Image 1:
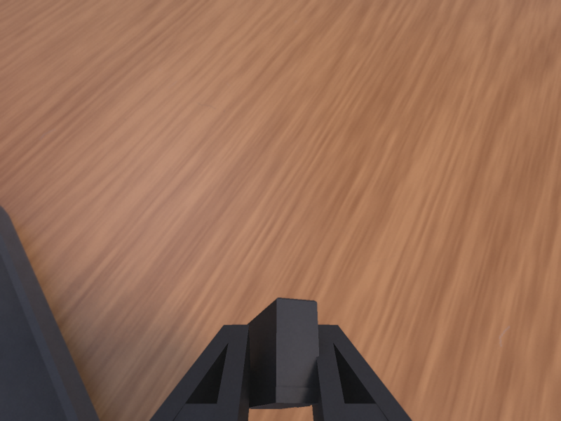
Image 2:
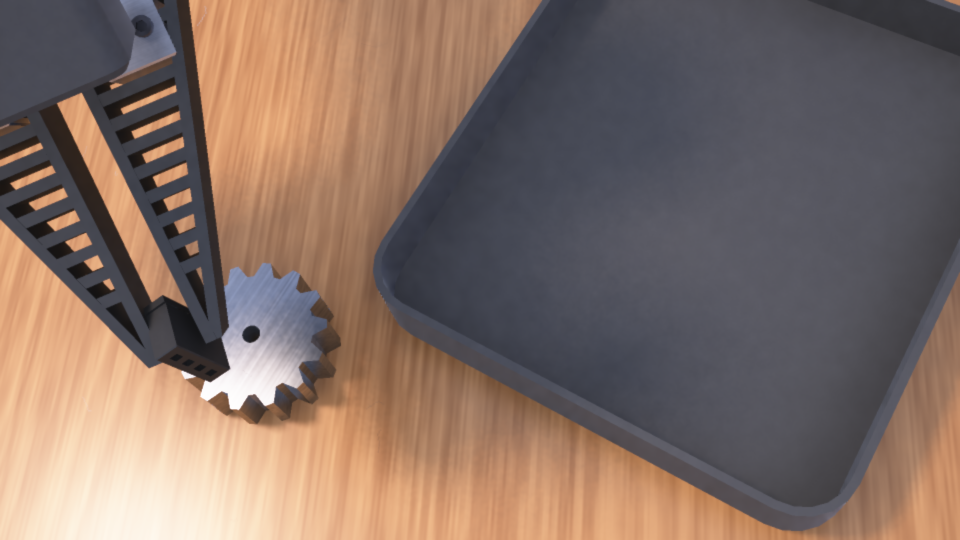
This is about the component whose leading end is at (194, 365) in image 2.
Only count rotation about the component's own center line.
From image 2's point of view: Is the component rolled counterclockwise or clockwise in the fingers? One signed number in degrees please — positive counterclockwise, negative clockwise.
+18
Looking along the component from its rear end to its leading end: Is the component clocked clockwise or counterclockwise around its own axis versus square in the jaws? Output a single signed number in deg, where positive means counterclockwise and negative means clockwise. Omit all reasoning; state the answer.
-18
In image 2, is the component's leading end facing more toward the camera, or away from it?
toward
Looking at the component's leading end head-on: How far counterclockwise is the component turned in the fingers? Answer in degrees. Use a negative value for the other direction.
+18
